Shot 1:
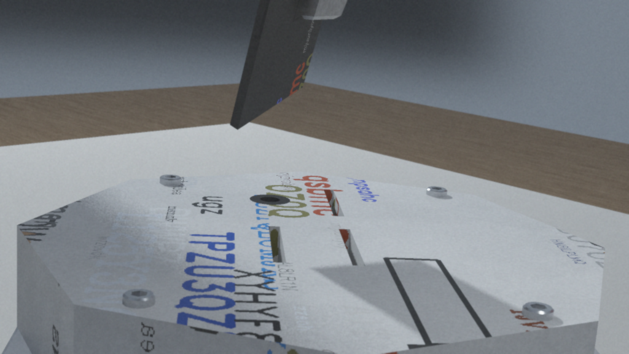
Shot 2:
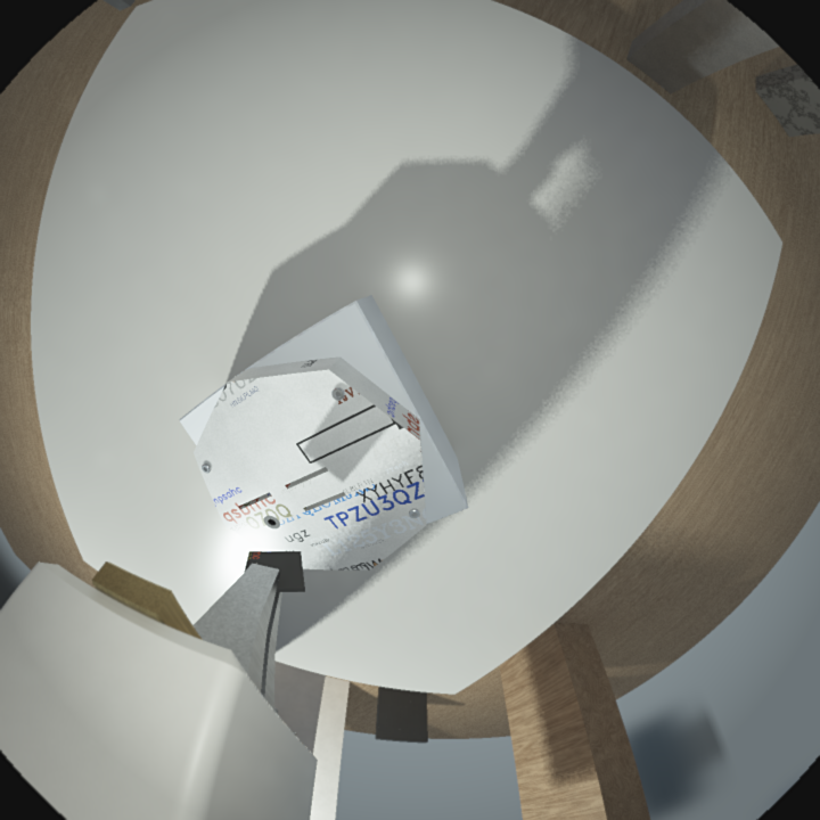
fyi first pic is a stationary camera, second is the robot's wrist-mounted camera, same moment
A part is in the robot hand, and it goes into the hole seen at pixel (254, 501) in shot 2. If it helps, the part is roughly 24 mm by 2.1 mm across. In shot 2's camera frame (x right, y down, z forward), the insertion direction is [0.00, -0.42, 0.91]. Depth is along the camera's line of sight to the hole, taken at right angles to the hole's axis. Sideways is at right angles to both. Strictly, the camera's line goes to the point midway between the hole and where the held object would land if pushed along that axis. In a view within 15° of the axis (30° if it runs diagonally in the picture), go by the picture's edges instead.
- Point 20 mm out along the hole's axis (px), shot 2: (238, 527)
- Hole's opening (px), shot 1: (333, 202)
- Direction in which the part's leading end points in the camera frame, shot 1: [-0.24, 0.74, 0.63]

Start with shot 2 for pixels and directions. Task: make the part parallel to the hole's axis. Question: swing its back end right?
No
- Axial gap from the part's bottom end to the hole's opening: 23.4 mm
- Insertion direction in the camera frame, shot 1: [-0.07, 0.97, 0.22]
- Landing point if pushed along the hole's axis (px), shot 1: (261, 211)
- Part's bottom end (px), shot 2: (275, 553)
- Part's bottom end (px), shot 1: (267, 105)

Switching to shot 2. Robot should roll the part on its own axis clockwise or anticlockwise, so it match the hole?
anticlockwise
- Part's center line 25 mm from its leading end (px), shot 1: (294, 7)
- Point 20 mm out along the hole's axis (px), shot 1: (339, 117)

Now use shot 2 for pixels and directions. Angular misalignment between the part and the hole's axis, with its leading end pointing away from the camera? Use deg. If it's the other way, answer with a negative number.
+29

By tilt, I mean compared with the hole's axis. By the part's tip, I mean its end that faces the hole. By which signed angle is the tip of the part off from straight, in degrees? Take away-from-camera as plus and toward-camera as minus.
+29°
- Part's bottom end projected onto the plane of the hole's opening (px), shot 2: (289, 519)
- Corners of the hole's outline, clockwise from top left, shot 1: (323, 189), (333, 190), (344, 216), (333, 216)
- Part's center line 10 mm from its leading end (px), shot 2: (274, 563)
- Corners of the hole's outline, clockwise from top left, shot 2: (237, 506), (269, 492), (272, 495), (240, 509)
